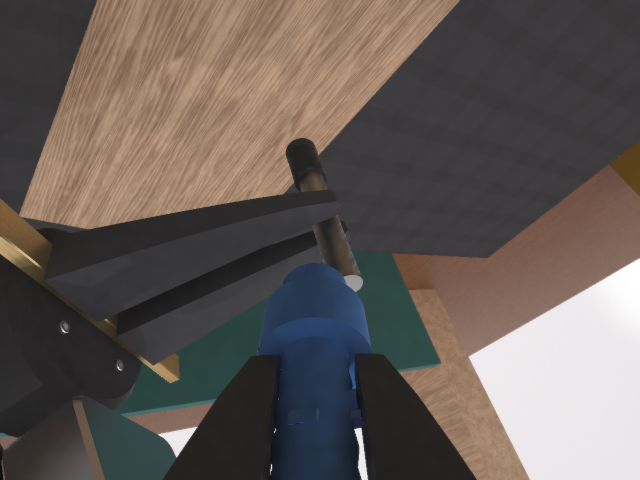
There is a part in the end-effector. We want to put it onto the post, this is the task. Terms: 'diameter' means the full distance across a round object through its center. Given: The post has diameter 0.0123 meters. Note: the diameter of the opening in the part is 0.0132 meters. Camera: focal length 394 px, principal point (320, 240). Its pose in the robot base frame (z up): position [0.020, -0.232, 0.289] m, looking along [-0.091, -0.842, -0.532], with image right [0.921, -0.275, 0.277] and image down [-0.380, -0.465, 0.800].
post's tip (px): (347, 285)
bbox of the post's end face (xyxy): [331, 275, 363, 295]
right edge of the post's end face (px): (362, 280)
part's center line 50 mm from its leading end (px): (315, 411)
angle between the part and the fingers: 7 degrees
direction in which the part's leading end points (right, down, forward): [-0.01, -0.47, 0.88]
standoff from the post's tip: 4.2 mm
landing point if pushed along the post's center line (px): (312, 281)

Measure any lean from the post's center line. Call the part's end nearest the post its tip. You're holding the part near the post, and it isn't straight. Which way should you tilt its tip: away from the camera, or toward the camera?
toward

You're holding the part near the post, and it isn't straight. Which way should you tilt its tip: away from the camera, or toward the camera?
toward

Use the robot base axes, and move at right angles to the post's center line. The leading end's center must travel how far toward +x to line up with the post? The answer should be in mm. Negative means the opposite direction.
10.7

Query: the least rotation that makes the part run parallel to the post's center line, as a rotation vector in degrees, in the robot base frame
[20, 5, -1]

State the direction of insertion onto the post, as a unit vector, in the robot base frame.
[0.00, -0.19, -0.98]

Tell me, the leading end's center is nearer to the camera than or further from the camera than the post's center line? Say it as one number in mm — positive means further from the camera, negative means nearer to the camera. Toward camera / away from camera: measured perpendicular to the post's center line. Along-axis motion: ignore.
-9.0
